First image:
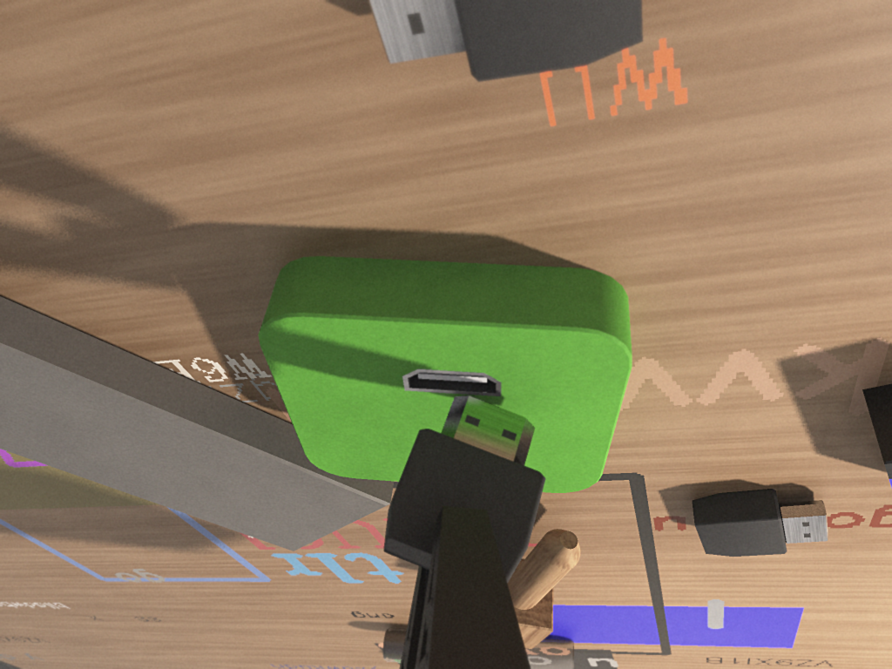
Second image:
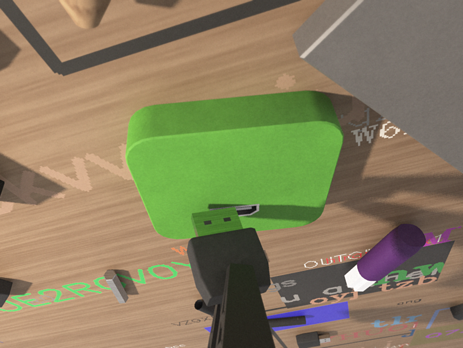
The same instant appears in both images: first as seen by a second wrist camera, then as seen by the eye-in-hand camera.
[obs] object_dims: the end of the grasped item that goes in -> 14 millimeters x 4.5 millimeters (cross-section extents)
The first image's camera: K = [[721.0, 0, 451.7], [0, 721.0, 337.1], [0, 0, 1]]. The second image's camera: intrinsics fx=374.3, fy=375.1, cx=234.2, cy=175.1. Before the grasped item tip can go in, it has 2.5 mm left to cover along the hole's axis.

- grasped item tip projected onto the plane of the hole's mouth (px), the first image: (495, 399)
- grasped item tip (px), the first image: (494, 412)
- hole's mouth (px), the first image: (451, 382)
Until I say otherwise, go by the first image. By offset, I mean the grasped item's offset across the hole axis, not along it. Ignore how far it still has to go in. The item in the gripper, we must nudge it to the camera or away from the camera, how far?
To the camera, 3.8 mm.
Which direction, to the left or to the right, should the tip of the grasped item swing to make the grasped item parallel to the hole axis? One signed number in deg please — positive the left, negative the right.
+12
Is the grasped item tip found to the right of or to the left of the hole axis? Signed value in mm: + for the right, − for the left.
+7.3
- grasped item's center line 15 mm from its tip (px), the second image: (226, 256)
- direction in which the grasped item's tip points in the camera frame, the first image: [0.30, -0.75, 0.58]
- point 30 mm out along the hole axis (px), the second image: (245, 303)
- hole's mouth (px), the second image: (234, 211)
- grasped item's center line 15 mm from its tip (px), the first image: (467, 493)
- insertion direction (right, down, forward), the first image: [0.10, -0.79, 0.61]
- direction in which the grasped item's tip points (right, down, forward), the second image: [-0.30, -0.76, 0.57]
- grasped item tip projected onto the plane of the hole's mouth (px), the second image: (212, 206)
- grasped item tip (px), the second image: (212, 213)
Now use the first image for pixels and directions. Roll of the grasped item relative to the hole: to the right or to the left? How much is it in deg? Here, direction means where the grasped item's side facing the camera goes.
right, 14 degrees
